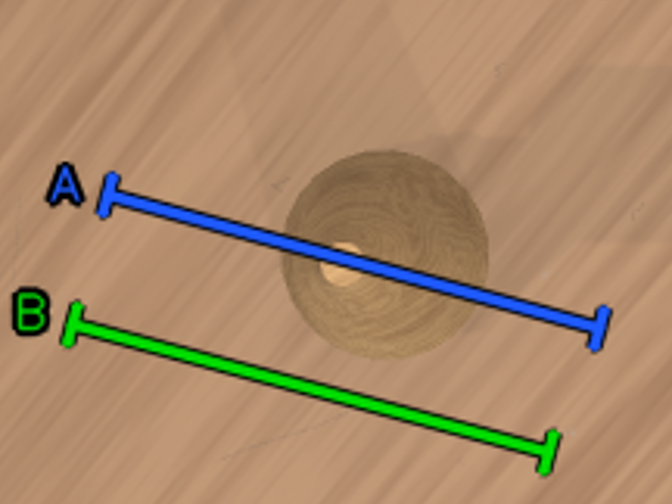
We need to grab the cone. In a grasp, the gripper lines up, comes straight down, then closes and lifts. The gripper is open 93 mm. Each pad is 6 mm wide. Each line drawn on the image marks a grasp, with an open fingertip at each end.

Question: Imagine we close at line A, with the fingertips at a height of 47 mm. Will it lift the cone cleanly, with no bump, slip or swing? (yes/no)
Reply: yes
